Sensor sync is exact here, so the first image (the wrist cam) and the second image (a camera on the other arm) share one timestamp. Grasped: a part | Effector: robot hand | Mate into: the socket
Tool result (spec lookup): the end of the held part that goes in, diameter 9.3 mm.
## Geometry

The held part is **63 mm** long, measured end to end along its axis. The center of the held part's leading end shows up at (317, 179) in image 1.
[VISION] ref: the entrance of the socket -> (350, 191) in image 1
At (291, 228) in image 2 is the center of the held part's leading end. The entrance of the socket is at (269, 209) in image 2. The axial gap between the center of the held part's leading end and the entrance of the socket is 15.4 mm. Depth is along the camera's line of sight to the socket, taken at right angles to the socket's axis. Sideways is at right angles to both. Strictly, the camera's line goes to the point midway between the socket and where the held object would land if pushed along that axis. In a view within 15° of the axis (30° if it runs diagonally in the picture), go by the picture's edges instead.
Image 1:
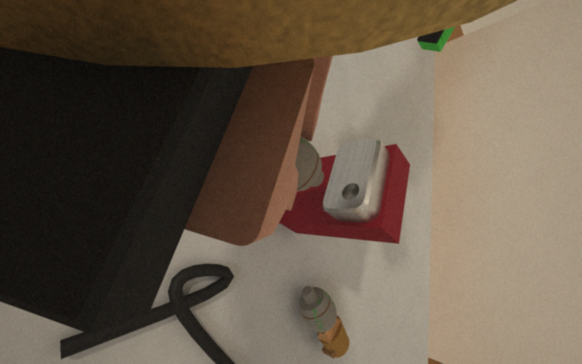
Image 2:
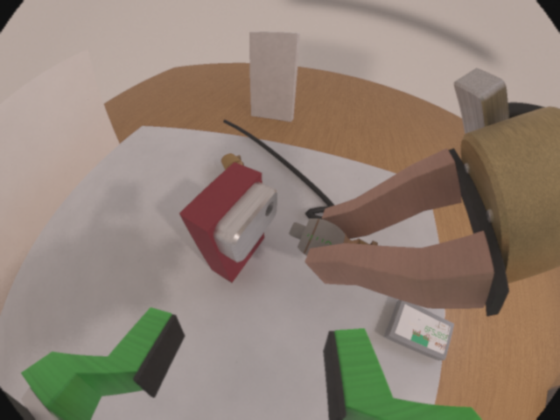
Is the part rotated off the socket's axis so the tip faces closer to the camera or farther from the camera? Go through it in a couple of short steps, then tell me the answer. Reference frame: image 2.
If it were straight, the part would be seen about 78° from end-on
It's seen about 85° from end-on
Its back end leans 85 - 78 = 7° farther from the camera, so its tip points closer to the camera
Final answer: Closer
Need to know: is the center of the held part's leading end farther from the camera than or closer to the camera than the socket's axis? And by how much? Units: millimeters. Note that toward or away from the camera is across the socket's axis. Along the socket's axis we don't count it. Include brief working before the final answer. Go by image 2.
Image 2: tip at (291, 228), socket at (269, 209)
Image 1: tip at (317, 179), socket at (350, 191)
Let g be the gap along the axis, d the offset away from image 2's camera, and s the offset downward in image 2
s ≈ 4.8 mm
In image 2 it looks 17.3 mm out along the axis: 0.94 g + 0.33 d - 0.01 s = 17.3
In image 1 it looks 6.8 mm across the axis (down is positive): 0.96 d - 0.3 s = 6.8
Solving: g = 15.4 mm, d = 8.6 mm
Final answer: Farther, 8.6 mm
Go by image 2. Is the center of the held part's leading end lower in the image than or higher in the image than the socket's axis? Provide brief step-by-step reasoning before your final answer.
Tip at (291, 228), socket at (269, 209)
Gap along the axis ≈ 15.4 mm
Pushed straight in, it lands at (270, 218)
Its miss has a component of 7.7 px down in the image
Scale that way ≈ 1.61 px/mm
Offset = 7.7 / 1.61 = 4.8 mm
Final answer: Lower
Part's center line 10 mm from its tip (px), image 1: (303, 170)
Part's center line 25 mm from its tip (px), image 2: (328, 243)
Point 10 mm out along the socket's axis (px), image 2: (284, 215)
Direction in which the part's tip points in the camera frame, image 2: [-0.91, -0.38, 0.17]
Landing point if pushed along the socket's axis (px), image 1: (334, 193)
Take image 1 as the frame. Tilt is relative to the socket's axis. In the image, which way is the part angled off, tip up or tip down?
Tip up
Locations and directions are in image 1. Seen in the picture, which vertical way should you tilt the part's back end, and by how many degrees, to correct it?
Up, 7°
